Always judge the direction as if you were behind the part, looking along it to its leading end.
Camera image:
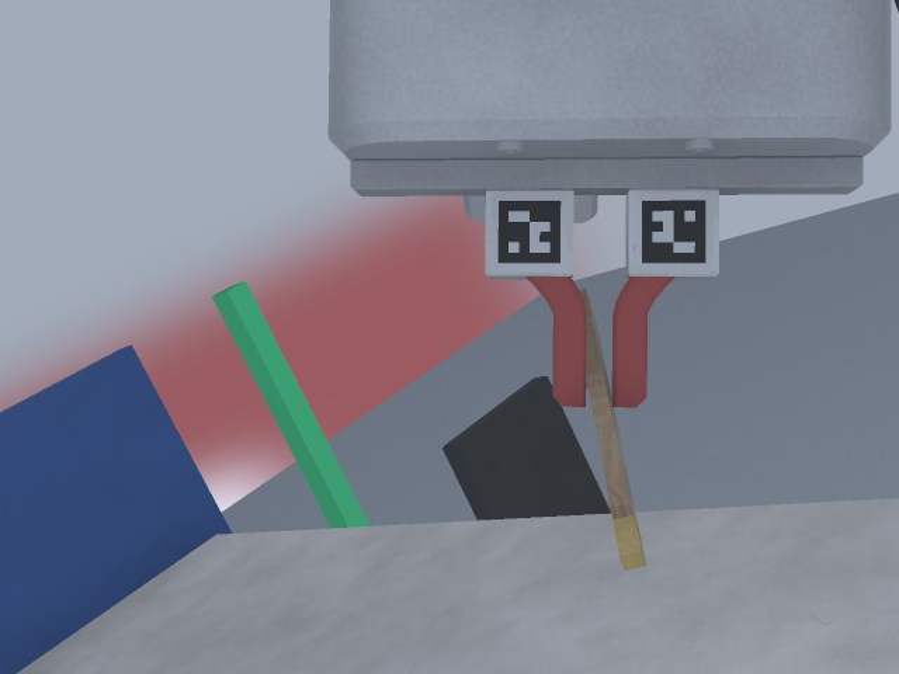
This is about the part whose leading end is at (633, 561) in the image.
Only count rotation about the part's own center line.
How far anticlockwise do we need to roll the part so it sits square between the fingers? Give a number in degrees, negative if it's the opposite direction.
15
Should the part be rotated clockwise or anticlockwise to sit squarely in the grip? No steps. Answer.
Anticlockwise
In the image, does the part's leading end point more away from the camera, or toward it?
Toward
